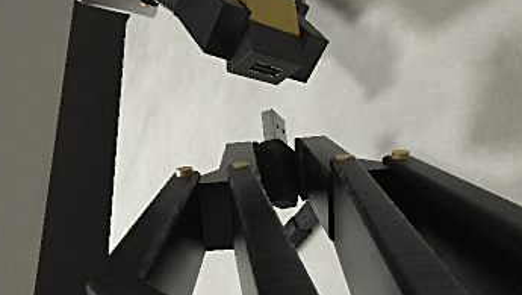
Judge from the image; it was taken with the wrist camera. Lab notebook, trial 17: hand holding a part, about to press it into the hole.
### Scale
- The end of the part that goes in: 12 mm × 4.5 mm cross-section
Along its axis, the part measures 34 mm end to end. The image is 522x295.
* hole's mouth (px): (265, 69)
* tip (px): (273, 116)
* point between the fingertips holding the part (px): (277, 165)
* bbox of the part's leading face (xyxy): [260, 108, 284, 123]
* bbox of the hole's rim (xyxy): [247, 62, 282, 76]
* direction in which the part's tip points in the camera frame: [-0.08, -0.95, 0.30]
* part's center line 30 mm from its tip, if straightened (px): (282, 195)
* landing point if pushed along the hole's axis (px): (268, 71)
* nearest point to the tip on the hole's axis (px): (270, 114)

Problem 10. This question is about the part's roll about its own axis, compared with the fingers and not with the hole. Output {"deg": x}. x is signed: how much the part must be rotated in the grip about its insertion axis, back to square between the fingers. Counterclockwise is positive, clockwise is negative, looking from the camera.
{"deg": -26}

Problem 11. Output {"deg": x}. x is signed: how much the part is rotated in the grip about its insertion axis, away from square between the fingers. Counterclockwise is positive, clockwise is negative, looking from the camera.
{"deg": 26}

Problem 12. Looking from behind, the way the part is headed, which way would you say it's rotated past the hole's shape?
Clockwise.

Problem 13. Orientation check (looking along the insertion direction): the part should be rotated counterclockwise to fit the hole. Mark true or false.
True
